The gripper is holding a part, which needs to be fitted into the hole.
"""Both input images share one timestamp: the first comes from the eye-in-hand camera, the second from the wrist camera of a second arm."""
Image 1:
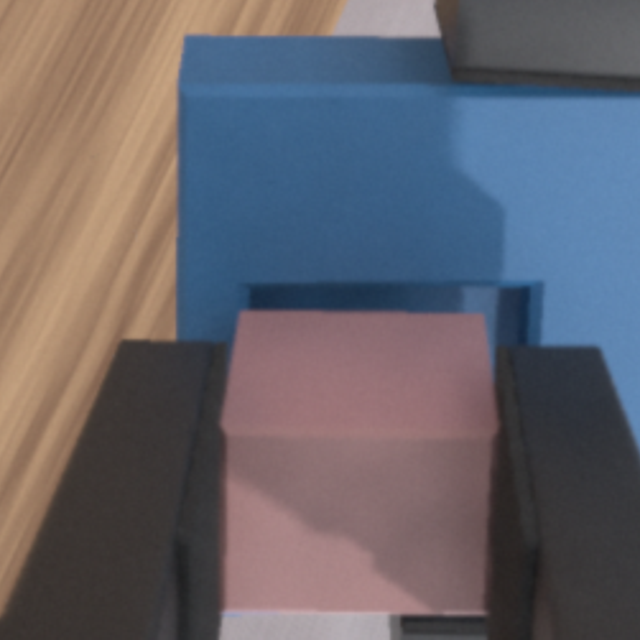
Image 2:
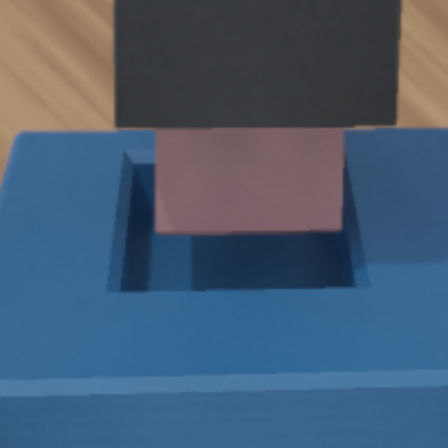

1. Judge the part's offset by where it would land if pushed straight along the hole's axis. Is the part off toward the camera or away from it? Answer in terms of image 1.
toward
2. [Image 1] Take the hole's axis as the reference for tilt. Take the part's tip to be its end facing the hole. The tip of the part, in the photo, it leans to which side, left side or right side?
right
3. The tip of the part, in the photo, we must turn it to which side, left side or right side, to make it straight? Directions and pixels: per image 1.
left
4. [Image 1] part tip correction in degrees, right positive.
-4
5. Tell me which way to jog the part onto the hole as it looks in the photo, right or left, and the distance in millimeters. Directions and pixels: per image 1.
Right, 3 millimeters
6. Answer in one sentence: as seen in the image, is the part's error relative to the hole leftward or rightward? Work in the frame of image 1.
Its error is leftward.
